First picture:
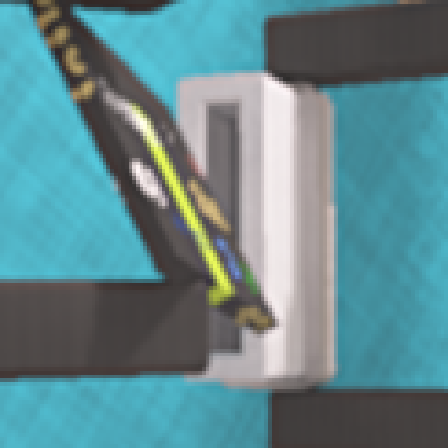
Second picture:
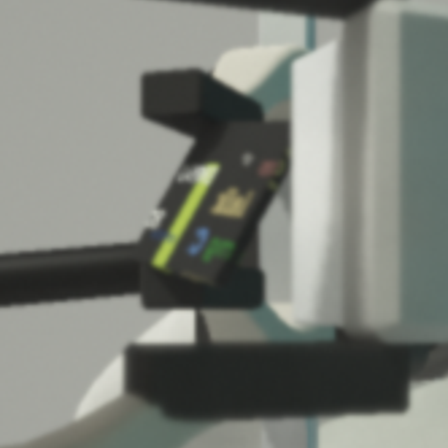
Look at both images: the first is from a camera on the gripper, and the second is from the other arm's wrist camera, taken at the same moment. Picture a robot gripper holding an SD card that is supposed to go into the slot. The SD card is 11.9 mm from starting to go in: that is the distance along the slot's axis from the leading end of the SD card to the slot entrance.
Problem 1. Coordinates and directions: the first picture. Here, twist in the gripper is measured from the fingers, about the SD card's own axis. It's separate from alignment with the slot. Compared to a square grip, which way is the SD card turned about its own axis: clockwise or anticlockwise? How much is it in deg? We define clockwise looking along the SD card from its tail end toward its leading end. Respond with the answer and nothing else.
28° anticlockwise

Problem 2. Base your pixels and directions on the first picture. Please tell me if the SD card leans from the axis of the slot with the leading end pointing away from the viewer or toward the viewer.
Away

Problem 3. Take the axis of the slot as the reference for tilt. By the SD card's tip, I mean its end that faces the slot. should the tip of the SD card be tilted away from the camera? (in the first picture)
no

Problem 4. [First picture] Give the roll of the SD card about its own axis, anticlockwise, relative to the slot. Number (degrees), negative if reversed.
28

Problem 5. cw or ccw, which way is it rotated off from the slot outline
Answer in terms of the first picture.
ccw

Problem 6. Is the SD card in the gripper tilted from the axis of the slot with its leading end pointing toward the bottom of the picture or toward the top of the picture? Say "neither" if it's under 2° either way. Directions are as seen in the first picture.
Down

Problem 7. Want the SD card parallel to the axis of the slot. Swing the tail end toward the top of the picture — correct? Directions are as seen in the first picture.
No

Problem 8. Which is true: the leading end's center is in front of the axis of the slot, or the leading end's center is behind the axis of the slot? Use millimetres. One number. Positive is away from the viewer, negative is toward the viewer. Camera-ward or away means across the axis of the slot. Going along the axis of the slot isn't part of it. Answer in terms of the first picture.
-3

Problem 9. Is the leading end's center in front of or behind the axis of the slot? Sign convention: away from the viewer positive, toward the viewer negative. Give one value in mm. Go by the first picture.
-3
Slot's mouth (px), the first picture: [222, 227]
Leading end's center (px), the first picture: [213, 219]
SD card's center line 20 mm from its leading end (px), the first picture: [148, 164]
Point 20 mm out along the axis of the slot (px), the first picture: [150, 212]
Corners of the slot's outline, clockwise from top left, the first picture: [203, 103], [237, 101], [240, 352], [206, 352]
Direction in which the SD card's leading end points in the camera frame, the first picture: [0.34, 0.16, 0.93]
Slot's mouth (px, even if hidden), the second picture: [327, 194]
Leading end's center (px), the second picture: [263, 203]
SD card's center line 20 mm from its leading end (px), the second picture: [202, 196]
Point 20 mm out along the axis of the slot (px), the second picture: [261, 209]
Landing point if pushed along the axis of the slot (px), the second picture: [303, 194]
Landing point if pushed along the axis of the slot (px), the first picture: [251, 227]

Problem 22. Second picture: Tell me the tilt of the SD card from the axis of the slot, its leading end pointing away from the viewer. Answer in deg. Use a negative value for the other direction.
2

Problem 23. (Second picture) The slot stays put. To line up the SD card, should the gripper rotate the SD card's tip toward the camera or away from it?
Rotate the tip 2° toward the camera.
